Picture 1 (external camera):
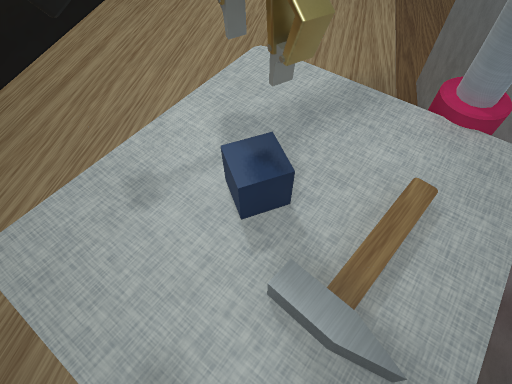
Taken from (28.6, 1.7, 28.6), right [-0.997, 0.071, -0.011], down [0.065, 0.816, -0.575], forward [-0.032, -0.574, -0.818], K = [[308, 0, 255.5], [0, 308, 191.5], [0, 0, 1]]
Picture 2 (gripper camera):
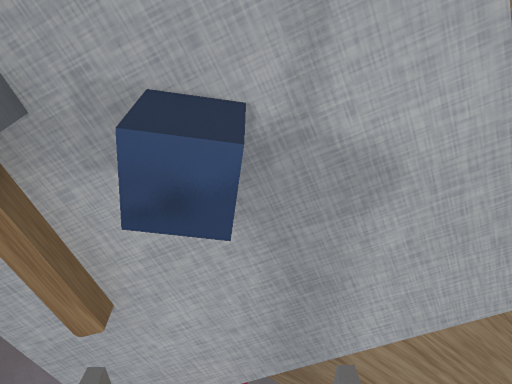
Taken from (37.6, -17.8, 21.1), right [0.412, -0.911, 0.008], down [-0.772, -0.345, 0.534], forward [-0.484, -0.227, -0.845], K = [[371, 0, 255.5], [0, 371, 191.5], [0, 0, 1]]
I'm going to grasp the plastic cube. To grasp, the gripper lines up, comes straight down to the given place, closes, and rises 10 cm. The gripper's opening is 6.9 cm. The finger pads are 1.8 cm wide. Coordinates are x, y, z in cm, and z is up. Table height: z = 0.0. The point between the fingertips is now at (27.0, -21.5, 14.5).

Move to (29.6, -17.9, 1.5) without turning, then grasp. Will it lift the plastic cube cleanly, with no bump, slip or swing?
Yes

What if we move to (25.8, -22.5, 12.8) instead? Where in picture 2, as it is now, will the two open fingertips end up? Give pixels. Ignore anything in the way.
(148, 362) and (334, 360)

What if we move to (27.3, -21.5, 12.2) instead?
(133, 317) and (325, 316)
